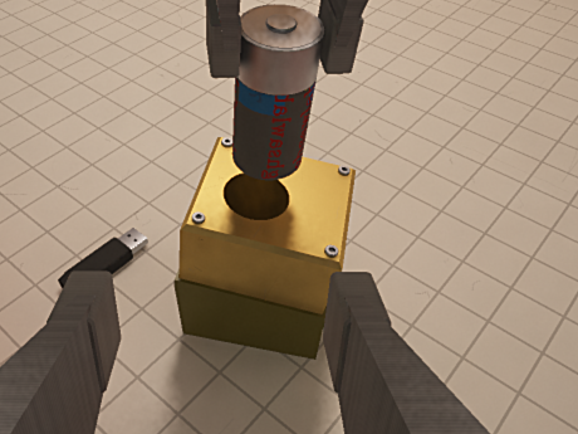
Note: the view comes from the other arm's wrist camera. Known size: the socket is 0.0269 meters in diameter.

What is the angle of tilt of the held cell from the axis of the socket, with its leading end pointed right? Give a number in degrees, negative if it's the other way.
3.9
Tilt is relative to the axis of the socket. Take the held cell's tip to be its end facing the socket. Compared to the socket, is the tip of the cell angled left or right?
Right.
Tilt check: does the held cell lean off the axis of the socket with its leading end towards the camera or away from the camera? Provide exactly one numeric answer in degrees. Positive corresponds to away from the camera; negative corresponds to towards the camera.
1.4
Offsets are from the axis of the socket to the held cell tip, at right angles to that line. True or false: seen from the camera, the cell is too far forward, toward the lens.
False
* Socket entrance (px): [256, 195]
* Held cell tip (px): [266, 156]
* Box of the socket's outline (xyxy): [223, 171, 289, 220]
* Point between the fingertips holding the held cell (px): [277, 59]
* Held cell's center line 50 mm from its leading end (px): [281, 25]
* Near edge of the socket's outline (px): [251, 219]
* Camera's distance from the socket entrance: 20.7 cm
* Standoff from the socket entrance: 18.2 mm
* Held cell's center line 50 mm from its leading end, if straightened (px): [292, 25]
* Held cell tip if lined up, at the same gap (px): [263, 160]
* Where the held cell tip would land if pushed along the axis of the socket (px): [259, 191]
